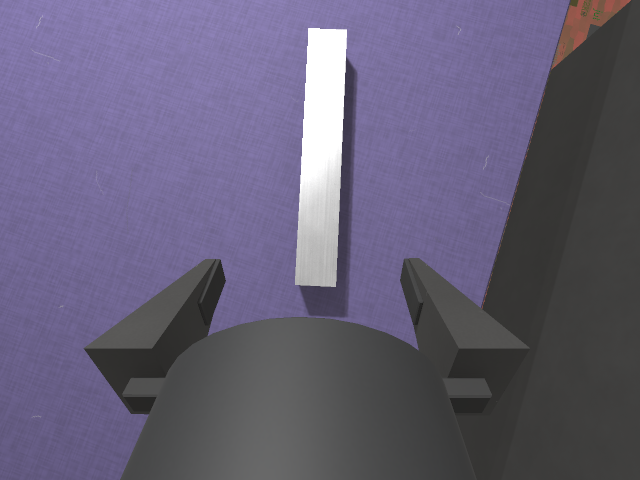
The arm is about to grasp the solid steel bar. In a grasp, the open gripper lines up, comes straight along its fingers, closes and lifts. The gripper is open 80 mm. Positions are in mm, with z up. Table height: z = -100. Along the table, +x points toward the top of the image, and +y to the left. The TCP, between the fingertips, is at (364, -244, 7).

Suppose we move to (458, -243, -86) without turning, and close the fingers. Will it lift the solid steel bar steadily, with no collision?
Yes.

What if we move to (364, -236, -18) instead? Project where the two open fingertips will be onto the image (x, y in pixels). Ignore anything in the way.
(222, 269) and (373, 268)

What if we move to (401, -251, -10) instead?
(249, 196) and (406, 195)

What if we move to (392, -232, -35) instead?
(226, 220) and (361, 219)

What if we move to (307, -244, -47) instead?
(249, 363) and (381, 363)

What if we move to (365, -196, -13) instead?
(143, 266) and (297, 265)

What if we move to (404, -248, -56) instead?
(261, 207) and (382, 207)

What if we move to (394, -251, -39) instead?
(260, 218) and (392, 217)

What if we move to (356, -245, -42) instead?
(251, 281) and (383, 281)
